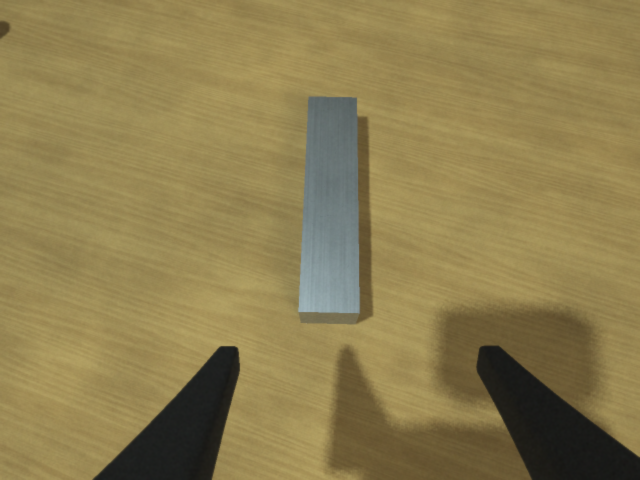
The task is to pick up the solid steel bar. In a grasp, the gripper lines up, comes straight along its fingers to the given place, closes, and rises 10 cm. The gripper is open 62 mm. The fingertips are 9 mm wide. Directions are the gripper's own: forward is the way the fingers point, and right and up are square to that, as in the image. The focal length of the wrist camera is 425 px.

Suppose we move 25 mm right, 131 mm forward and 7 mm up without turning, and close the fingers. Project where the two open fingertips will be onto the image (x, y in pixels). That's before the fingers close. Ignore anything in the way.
(327, 195) and (442, 195)

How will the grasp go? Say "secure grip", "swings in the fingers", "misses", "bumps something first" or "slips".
bumps something first
